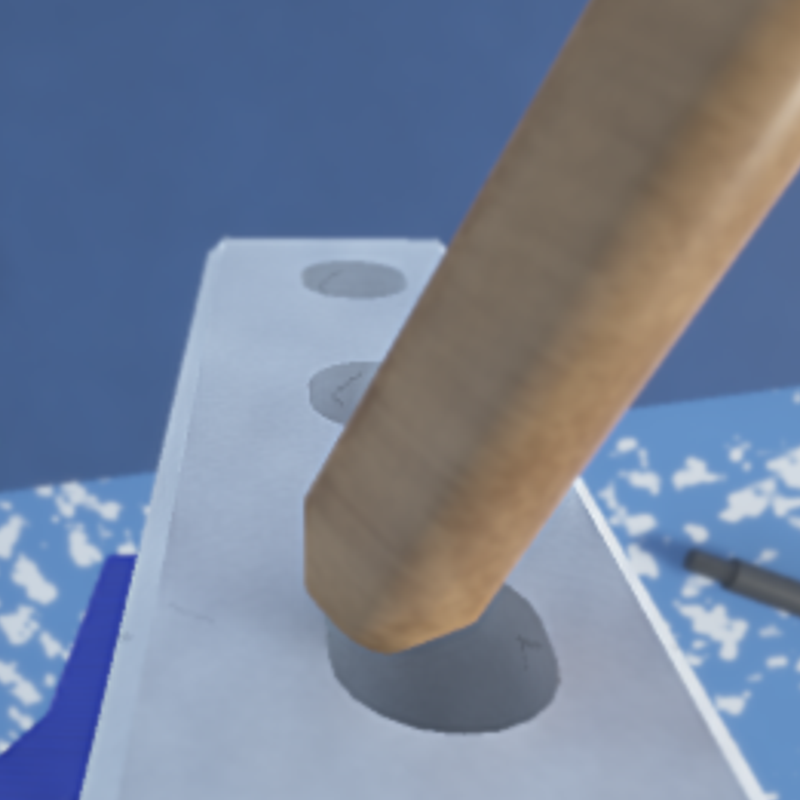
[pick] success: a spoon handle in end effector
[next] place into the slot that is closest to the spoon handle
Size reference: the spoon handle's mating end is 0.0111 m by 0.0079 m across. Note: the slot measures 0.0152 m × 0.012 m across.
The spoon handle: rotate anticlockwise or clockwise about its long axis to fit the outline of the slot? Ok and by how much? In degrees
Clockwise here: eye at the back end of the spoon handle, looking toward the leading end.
Clockwise, 42°

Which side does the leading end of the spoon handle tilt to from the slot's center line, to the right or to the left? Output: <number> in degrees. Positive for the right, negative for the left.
-25

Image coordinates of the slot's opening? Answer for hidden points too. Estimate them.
x=437, y=637

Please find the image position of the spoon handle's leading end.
x=353, y=609

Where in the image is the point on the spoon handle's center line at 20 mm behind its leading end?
x=562, y=283

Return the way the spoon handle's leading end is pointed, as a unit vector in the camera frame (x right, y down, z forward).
[-0.43, 0.80, 0.43]

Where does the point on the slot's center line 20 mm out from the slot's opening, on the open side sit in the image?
x=477, y=274

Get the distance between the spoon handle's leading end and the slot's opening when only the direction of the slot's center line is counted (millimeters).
1 mm

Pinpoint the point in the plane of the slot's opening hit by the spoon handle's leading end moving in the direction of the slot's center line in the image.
x=352, y=631

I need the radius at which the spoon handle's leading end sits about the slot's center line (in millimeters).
5 mm
